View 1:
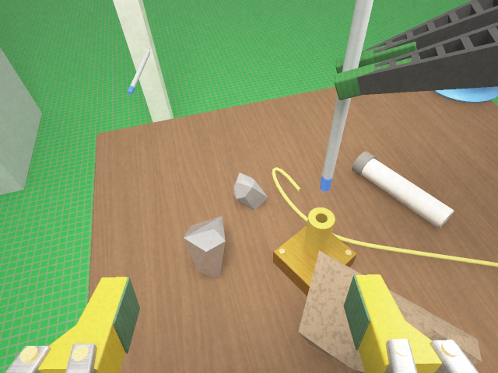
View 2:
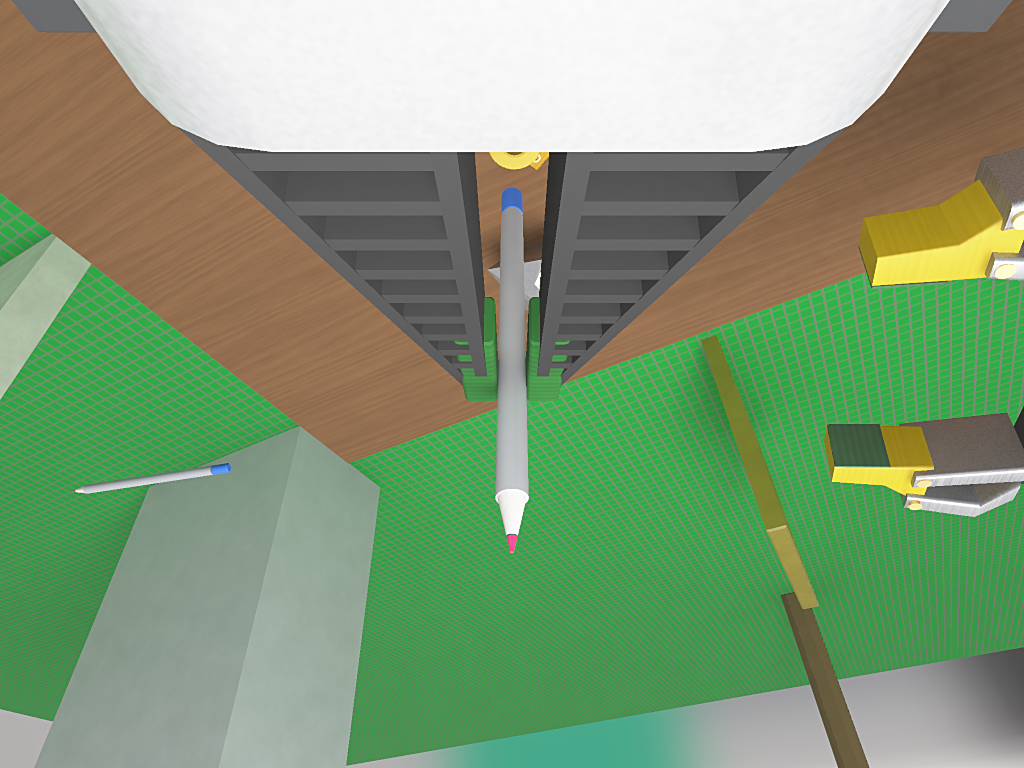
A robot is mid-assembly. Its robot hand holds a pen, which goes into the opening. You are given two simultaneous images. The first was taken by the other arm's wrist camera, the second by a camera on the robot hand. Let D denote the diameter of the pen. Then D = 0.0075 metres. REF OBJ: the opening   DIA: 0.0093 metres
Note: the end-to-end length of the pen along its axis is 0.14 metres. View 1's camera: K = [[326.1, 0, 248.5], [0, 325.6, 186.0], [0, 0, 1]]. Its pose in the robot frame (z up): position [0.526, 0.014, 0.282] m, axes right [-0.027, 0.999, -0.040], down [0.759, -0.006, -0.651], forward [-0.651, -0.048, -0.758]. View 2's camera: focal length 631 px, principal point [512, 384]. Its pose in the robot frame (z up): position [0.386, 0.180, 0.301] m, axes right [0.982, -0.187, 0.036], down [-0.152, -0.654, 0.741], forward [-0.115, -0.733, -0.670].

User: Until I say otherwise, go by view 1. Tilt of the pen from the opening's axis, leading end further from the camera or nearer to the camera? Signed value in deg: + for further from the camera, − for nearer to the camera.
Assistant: -2
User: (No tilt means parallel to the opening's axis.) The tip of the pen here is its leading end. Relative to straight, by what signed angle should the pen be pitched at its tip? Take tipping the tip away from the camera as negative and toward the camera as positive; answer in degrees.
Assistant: -2°
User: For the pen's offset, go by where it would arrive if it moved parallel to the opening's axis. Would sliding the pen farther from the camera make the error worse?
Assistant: Yes
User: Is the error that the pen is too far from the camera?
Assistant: Yes
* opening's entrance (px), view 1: [321, 217]
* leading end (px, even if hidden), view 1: [324, 188]
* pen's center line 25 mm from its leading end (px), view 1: [329, 163]
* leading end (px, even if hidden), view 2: [511, 195]
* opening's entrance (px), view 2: [514, 145]
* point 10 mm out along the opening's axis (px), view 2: [515, 157]
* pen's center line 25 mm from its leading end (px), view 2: [511, 235]
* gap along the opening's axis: 33.0 mm
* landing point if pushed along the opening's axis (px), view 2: [508, 150]
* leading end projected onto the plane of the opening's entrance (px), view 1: [319, 214]
